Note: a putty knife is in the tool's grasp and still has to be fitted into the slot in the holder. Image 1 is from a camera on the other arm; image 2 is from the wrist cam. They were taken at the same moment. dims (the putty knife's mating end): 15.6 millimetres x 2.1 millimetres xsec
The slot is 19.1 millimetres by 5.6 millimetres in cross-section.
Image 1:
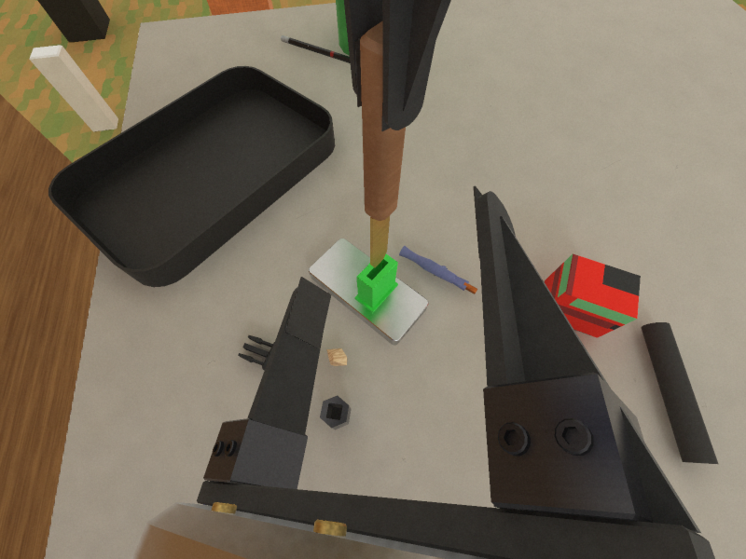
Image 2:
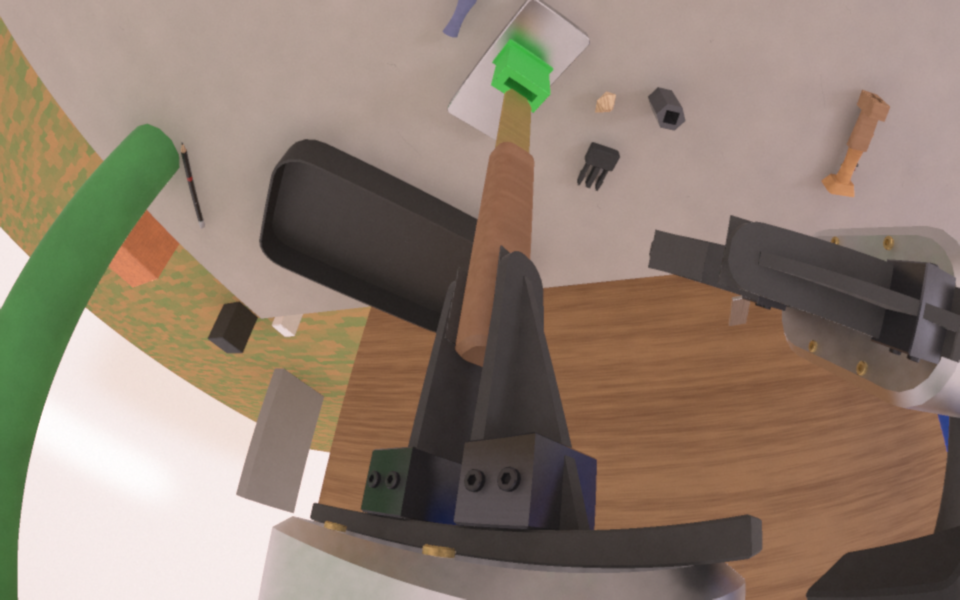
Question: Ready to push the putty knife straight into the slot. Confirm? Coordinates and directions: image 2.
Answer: Yes. It's lined up and straight, so guide it straight in.

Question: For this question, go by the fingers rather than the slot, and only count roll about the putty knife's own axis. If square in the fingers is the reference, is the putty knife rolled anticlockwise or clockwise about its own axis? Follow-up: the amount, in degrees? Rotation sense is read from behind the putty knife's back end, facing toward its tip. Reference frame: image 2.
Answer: 15° anticlockwise

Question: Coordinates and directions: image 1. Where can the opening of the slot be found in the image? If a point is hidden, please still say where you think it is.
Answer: (377,269)

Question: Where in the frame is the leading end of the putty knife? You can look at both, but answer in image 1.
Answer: (378,263)

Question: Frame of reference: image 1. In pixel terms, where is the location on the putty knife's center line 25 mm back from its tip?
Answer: (379,244)

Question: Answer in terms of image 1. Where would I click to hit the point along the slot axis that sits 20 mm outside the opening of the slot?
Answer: (377,255)

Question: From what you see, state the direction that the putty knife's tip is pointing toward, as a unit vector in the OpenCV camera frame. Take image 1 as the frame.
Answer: [0.00, 0.44, 0.90]

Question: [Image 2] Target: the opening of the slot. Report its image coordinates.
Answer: (520,89)

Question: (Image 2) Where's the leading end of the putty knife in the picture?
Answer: (518,94)

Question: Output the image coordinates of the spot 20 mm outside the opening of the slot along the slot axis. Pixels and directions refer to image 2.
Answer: (519,105)

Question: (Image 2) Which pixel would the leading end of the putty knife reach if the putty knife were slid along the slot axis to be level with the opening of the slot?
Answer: (519,88)

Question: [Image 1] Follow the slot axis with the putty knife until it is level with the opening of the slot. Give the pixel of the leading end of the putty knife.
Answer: (378,268)
